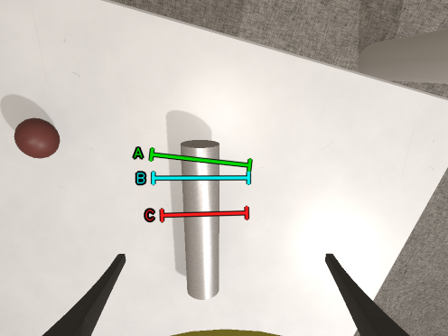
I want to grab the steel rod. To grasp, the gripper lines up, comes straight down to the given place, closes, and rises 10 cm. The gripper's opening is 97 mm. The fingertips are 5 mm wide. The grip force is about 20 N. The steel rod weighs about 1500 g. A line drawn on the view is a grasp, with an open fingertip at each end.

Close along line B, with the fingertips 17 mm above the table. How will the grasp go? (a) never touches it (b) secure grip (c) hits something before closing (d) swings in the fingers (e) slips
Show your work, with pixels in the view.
Open fingertips: (153, 178) and (248, 177)
Way in: clear.
The fingers overlap it by 21 mm from their tips.
Width at the pads: 37 mm
Once gripped, the pads press on it head-on.
Weight: about 1500 g
Center of mass: (201, 224), 51 mm horizontally from the middle of where it's gripped
That's more twist than the pads can resist.
Answer: d
